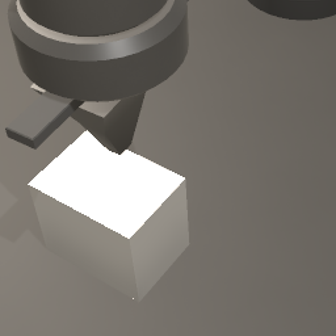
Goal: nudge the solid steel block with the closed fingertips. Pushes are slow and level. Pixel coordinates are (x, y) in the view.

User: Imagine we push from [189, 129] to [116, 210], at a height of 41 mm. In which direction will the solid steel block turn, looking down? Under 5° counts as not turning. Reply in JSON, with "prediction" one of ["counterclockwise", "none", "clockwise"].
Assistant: {"prediction": "clockwise"}
